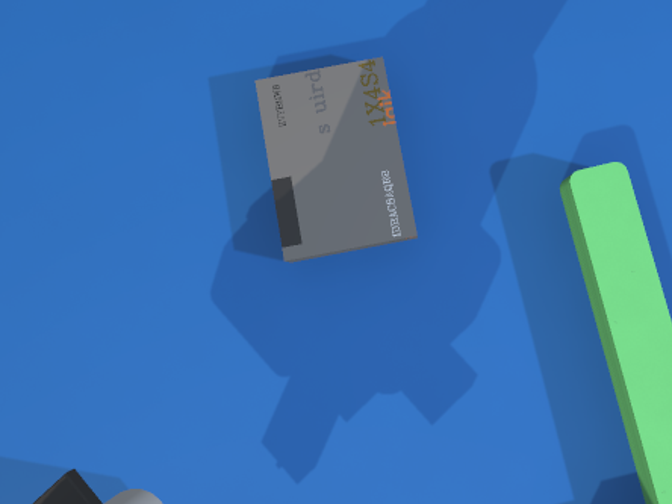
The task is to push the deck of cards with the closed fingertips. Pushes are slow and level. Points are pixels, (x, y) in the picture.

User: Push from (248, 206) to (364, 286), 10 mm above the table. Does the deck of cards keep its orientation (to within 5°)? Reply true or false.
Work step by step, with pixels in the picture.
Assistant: In the picture, it goes mostly right.
The center of mass is at (336, 160).
The push's line passes below the center of mass.
Pushing right, below the center of mass, turns it counterclockwise.
Answer: false
